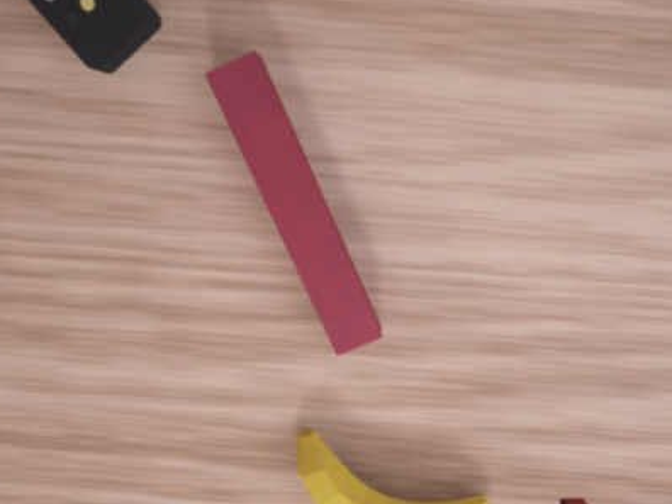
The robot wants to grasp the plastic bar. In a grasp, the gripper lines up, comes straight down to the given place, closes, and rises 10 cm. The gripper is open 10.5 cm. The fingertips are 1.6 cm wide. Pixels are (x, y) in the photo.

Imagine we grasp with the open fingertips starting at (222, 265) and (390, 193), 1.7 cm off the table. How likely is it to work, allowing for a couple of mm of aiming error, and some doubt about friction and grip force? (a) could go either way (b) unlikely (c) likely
c
